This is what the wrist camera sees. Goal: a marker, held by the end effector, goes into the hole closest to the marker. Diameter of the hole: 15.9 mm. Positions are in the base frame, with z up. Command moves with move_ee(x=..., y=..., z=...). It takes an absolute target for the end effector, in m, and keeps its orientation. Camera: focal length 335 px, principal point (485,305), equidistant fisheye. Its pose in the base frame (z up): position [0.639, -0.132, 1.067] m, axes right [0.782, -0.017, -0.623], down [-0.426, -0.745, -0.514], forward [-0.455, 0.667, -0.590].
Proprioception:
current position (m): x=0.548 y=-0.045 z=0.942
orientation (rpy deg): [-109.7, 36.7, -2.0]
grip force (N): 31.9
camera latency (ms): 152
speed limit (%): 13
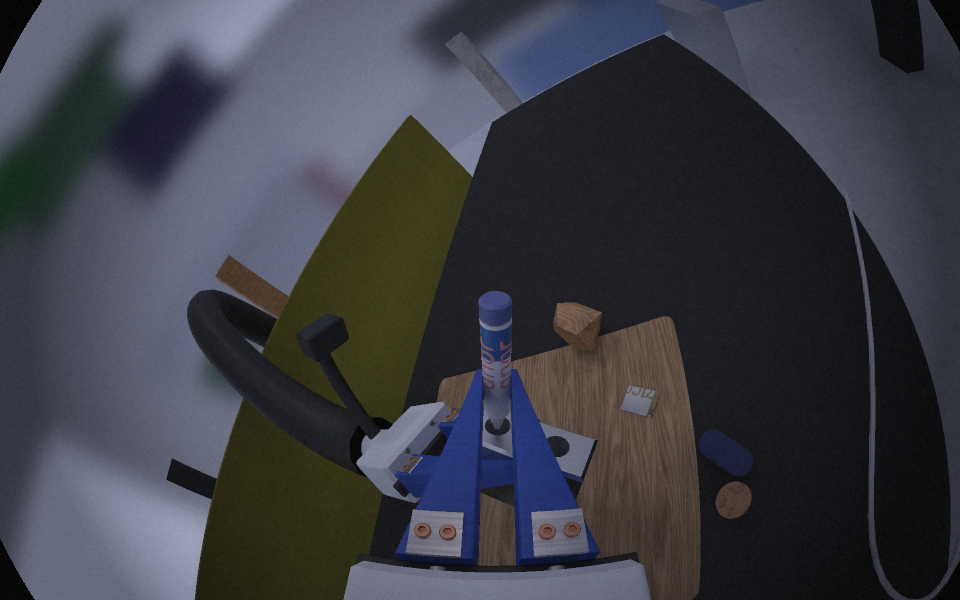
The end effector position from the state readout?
x=0.548 y=-0.045 z=0.942
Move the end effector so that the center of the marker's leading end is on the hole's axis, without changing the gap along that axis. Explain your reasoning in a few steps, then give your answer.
Now at x=0.548 y=-0.045 z=0.942
Move by x=-0.001 y=0.005 z=-0.001
x: 0.548 - 0.001 = 0.547
y: -0.045 + 0.005 = -0.040
z: 0.942 - 0.001 = 0.941
So: move_ee(x=0.547, y=-0.040, z=0.941)
